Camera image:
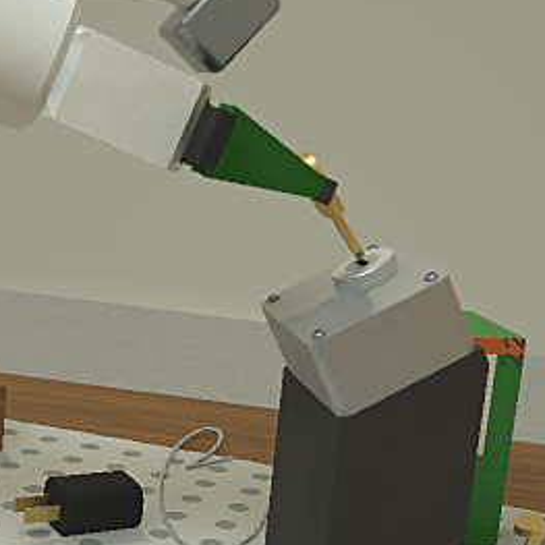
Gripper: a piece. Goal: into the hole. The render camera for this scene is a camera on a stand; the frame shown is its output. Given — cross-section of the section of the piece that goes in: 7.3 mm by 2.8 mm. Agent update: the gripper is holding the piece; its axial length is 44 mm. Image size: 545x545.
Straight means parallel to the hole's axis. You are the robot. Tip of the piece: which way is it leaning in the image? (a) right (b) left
a
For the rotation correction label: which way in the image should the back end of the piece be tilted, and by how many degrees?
Right, 9°
